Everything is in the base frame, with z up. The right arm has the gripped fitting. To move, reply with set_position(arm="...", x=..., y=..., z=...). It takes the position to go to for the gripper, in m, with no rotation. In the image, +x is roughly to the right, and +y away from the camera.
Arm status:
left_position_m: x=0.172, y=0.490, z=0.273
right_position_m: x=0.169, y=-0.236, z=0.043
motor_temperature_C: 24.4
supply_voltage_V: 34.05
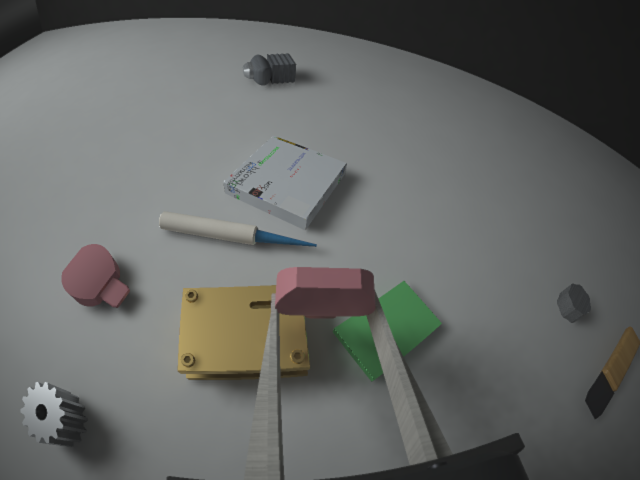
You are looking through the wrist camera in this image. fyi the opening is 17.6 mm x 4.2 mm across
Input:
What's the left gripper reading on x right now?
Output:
0.172 m
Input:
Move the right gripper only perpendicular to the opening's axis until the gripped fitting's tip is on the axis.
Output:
set_position(arm="right", x=0.141, y=-0.233, z=0.043)
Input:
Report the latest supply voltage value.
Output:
34.05 V
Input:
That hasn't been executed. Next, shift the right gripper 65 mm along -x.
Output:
set_position(arm="right", x=0.104, y=-0.236, z=0.043)
